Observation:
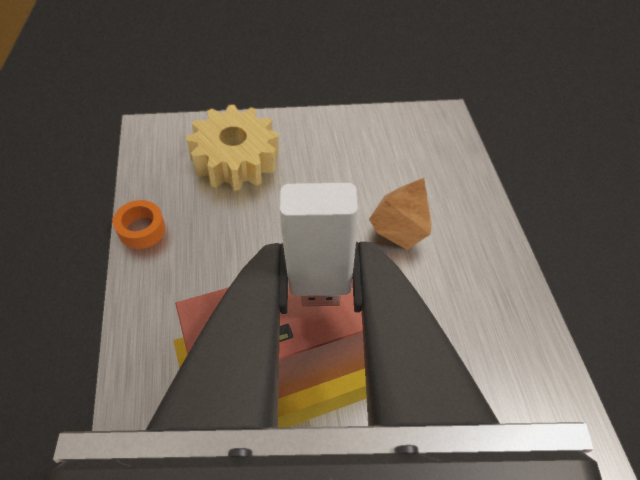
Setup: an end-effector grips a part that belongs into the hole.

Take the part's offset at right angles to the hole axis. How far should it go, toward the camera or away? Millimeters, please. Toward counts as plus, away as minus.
+10 mm
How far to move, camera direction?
10 mm toward the camera.
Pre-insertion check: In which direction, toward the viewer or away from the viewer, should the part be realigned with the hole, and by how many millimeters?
Toward the viewer, 10 mm
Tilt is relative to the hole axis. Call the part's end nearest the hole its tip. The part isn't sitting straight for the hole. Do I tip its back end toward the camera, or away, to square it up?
Away
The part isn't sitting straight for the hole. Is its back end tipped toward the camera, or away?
Toward
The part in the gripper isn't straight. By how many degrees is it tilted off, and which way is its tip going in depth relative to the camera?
2°, tip away from the camera
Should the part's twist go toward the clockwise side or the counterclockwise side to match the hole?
counterclockwise
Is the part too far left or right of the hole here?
right
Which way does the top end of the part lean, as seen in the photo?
Left
